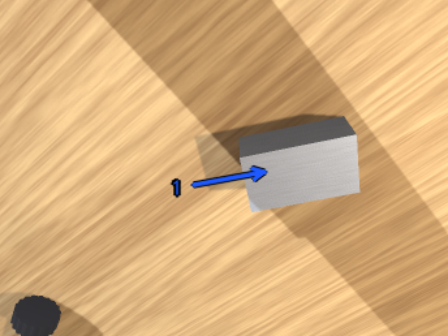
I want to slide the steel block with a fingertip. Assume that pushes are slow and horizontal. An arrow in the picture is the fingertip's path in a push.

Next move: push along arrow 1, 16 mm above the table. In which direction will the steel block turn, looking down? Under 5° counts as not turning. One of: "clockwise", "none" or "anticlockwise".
none
